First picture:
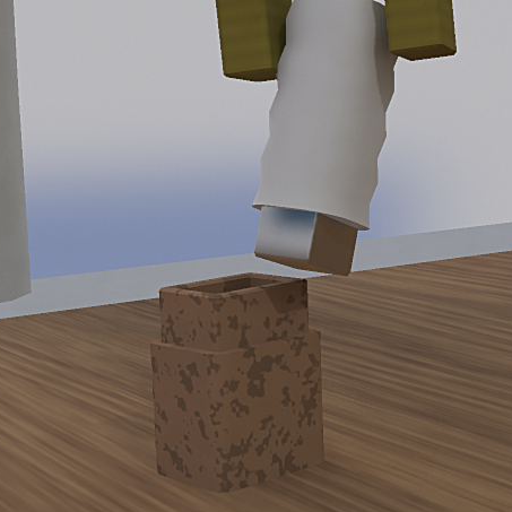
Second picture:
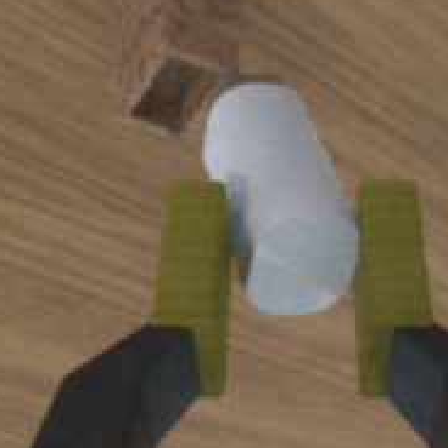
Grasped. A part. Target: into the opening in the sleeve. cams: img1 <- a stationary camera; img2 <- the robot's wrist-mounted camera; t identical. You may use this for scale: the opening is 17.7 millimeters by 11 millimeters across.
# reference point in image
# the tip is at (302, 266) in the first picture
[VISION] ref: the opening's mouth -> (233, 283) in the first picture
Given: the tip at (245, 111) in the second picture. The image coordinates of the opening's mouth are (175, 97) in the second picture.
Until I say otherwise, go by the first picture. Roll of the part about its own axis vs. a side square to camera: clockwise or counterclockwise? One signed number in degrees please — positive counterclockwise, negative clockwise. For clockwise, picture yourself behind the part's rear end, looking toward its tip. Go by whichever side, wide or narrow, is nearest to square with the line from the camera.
-26
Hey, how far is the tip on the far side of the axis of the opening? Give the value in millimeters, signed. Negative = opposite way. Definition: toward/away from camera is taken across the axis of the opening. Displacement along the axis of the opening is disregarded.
-5
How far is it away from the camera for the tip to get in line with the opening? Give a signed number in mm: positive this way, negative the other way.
5
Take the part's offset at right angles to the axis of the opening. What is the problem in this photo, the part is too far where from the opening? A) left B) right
B
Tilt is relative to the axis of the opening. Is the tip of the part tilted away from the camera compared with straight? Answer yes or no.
no
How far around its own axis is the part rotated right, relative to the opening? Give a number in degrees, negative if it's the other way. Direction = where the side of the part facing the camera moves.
18
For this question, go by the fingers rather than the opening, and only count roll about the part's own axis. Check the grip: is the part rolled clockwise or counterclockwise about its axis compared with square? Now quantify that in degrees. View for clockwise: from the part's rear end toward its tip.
Clockwise, 11°
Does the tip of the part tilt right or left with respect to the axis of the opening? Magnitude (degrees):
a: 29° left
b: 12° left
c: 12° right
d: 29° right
b
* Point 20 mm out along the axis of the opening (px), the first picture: (228, 170)
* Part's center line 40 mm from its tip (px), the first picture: (343, 38)
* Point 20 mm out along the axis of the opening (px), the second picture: (176, 179)
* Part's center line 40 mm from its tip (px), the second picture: (296, 246)
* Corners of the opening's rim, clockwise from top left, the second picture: (169, 57), (223, 77), (181, 134), (129, 117)
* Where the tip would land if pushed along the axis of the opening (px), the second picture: (244, 99)
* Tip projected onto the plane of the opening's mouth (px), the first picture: (302, 285)
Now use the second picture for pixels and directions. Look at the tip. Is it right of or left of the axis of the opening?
Right
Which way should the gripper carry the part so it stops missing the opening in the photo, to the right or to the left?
It should carry it to the left.
